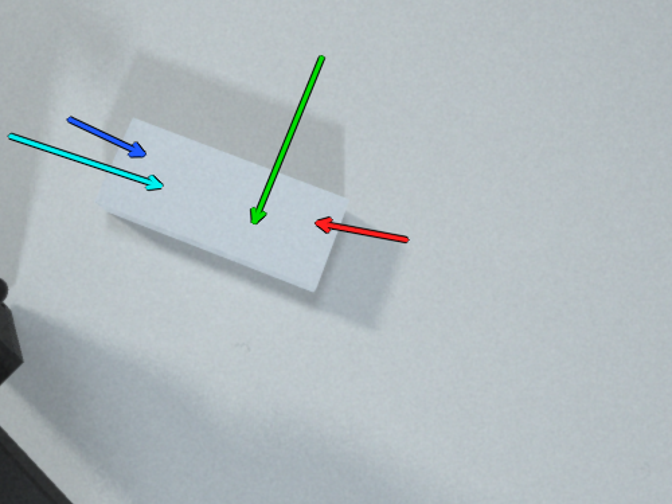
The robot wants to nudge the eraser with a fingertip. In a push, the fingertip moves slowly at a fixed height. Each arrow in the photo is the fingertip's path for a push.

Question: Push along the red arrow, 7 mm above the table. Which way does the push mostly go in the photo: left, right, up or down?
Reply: left

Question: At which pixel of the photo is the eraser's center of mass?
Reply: (224, 205)

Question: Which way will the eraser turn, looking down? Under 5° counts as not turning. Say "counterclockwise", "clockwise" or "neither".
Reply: neither
